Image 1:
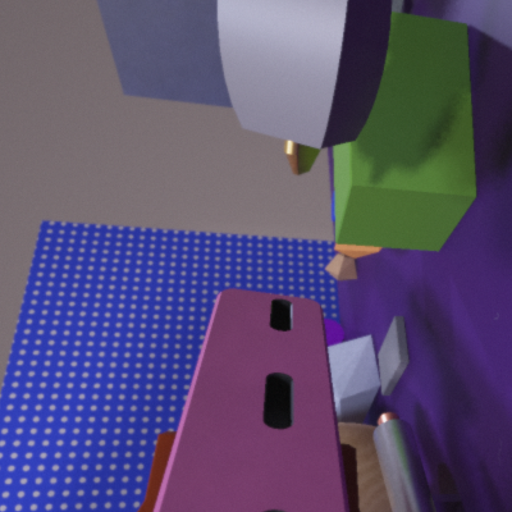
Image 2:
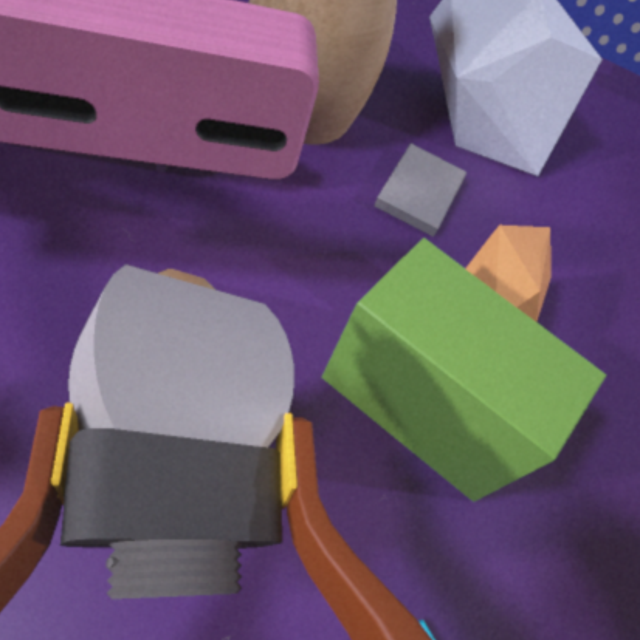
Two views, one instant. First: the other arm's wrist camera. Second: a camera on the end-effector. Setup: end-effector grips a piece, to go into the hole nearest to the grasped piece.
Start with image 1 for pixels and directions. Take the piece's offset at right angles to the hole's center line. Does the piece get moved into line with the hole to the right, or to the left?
left
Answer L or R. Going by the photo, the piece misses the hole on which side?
R
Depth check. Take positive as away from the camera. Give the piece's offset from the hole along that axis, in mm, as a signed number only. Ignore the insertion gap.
-12.2
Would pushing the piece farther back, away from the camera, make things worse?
No
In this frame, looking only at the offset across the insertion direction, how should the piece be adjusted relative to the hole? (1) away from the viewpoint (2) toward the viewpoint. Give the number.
1
